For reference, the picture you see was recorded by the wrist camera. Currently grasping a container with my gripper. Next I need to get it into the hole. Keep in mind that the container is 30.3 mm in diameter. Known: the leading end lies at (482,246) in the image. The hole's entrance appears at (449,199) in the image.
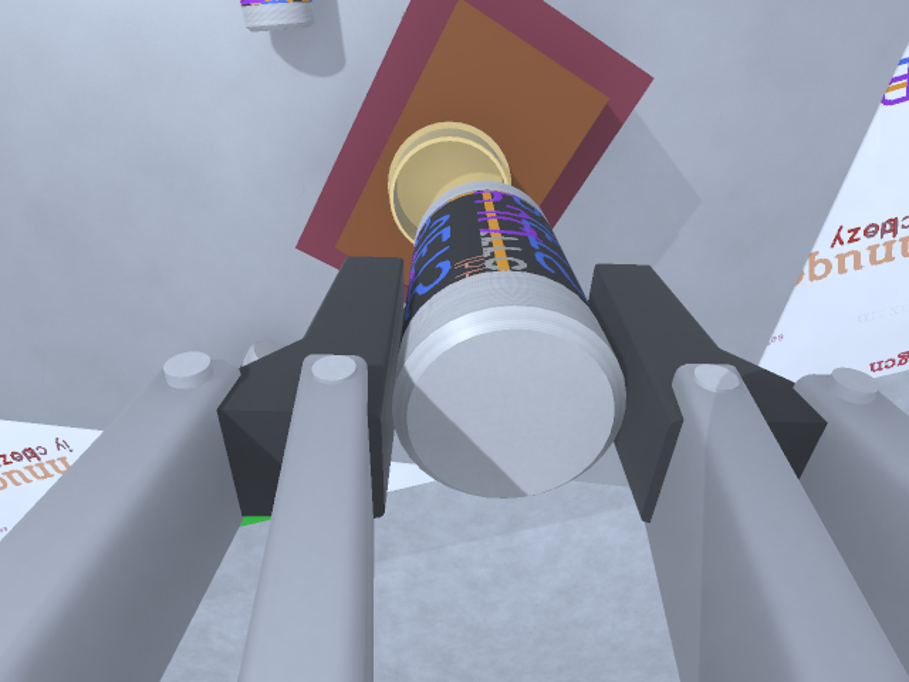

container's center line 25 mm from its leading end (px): (489,292)
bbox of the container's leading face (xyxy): [424, 188, 541, 299]
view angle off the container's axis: 20°
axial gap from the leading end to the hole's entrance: 69 mm
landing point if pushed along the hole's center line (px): (471,174)
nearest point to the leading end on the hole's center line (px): (451,281)
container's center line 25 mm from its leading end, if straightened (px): (489,292)
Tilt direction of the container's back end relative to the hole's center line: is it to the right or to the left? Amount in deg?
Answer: 0°
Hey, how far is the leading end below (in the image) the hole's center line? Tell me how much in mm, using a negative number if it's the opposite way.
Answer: -8
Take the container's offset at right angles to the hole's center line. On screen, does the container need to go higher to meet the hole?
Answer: No
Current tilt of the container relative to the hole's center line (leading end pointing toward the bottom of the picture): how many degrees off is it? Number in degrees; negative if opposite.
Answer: 0
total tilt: 0°
